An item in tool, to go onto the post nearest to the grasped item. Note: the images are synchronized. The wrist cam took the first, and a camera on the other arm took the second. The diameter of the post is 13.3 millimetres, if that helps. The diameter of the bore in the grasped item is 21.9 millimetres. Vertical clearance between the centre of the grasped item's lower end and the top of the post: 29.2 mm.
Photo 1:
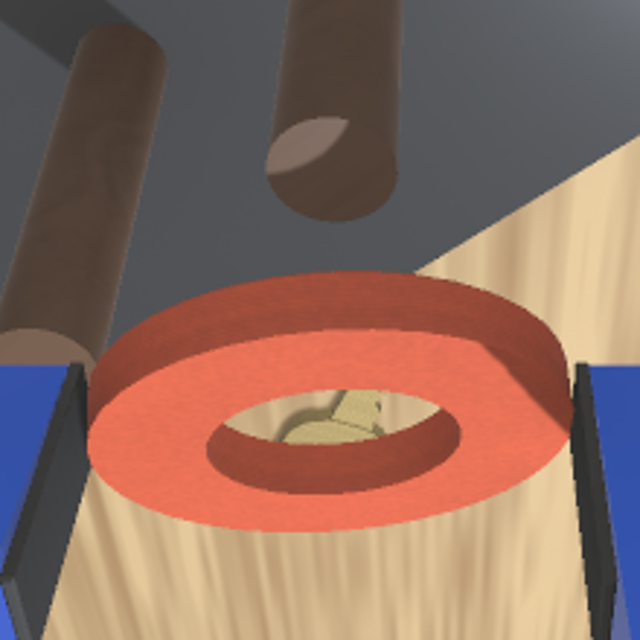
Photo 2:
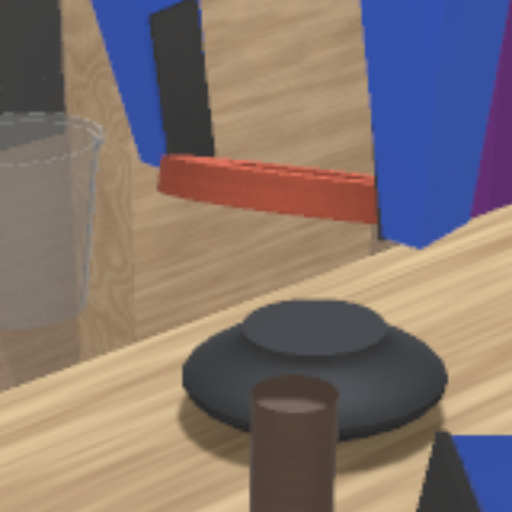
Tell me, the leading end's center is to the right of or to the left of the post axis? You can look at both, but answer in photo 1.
Right
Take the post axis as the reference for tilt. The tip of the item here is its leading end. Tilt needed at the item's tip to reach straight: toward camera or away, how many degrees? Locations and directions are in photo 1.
Away, 16.0°
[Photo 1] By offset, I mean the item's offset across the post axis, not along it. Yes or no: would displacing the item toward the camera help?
Yes
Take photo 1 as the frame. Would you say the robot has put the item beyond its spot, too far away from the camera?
Yes
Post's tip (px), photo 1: (332, 171)
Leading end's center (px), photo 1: (331, 392)
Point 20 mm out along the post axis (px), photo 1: (320, 309)
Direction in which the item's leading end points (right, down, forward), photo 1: [-0.10, -0.90, 0.43]
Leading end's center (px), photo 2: (298, 207)
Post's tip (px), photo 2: (294, 393)
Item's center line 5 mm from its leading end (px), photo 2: (303, 172)
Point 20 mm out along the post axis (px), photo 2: (297, 271)
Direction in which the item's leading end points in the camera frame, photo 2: [-0.11, 0.96, 0.26]
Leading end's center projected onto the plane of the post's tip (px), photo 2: (293, 388)
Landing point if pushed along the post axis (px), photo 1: (346, 180)
